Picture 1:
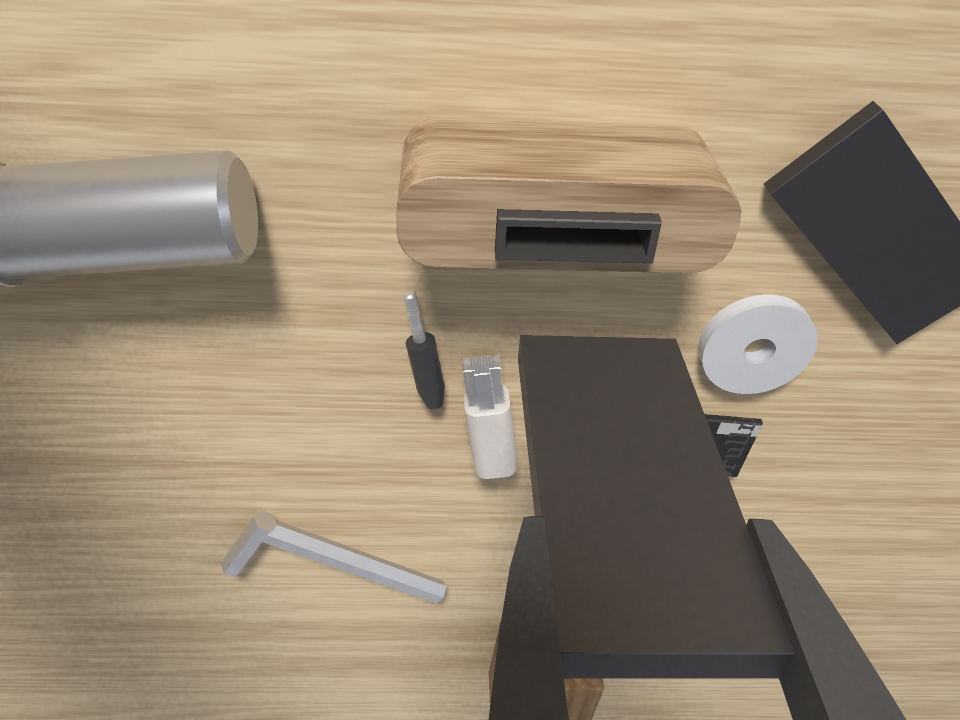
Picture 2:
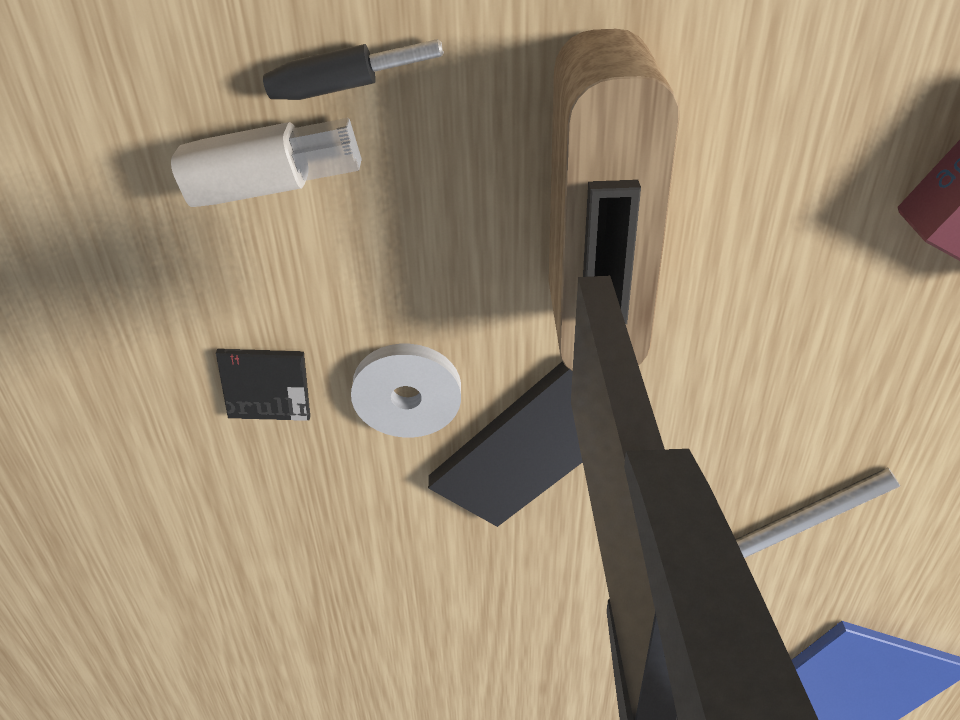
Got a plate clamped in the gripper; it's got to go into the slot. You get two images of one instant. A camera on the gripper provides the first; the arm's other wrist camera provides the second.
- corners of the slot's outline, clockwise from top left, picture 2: (599, 198), (631, 196), (620, 319), (591, 320)
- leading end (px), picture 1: (596, 348)
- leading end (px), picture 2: (589, 342)
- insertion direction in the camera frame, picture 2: [-0.02, -0.62, 0.78]
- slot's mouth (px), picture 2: (610, 261)
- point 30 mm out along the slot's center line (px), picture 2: (631, 337)
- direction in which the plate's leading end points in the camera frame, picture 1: [-0.03, -0.61, 0.79]
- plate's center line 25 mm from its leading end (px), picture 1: (615, 428)
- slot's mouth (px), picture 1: (577, 241)
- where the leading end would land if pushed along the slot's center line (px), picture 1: (579, 273)

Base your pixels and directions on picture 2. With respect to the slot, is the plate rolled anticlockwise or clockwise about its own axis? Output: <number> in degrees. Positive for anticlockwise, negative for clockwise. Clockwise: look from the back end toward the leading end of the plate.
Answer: -0.3

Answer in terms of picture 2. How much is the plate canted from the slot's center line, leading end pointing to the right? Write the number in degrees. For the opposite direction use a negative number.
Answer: -1.3

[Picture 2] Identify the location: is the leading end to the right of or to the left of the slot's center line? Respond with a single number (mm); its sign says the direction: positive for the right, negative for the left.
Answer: -8.7

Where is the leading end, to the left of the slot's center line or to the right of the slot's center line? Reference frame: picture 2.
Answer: left
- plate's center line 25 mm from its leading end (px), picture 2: (609, 422)
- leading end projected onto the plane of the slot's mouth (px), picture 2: (573, 268)
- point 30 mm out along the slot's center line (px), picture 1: (595, 317)

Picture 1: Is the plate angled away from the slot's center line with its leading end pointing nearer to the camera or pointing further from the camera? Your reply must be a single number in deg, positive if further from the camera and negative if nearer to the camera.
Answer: 1.3
